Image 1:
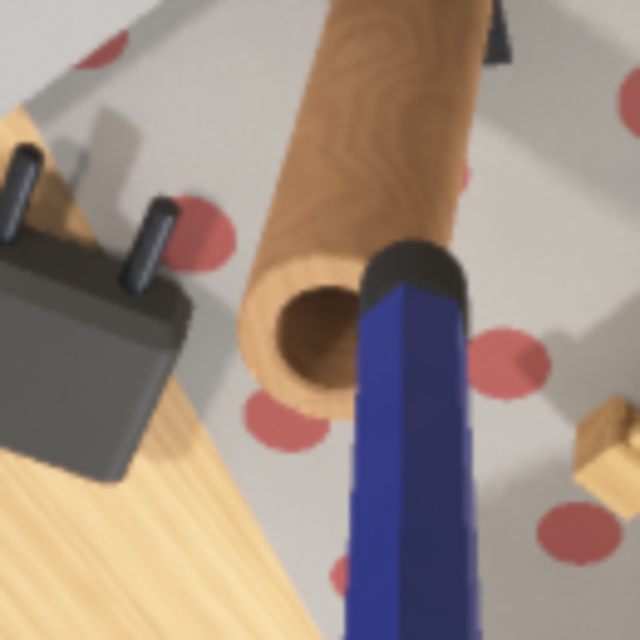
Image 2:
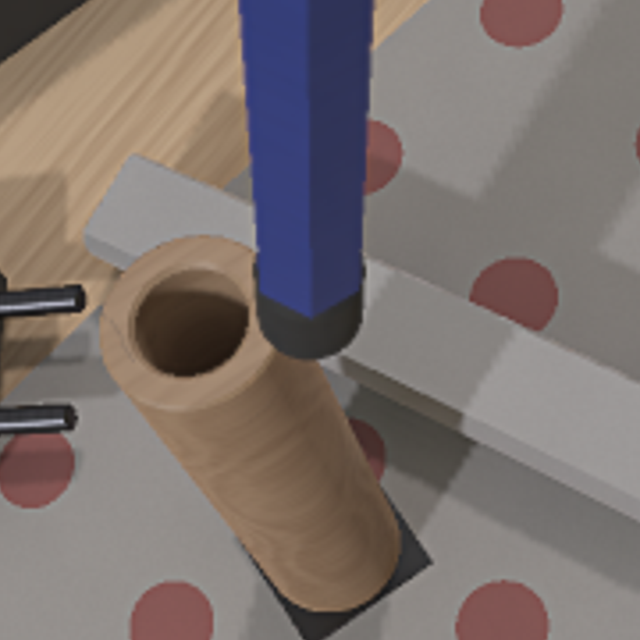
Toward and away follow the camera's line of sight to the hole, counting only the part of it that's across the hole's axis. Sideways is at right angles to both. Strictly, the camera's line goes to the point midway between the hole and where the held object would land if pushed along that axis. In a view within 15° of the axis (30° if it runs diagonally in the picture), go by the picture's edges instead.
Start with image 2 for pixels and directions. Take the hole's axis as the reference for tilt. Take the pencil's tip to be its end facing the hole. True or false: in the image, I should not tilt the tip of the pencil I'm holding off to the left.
True
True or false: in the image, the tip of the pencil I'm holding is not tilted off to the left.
False
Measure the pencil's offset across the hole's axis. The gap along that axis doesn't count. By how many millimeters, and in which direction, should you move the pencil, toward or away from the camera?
10.2 mm away from the camera
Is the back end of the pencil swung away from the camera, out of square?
No
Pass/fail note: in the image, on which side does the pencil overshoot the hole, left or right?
Right
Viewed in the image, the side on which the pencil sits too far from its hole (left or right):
Right
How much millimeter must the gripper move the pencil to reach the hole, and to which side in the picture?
10.6 mm to the left
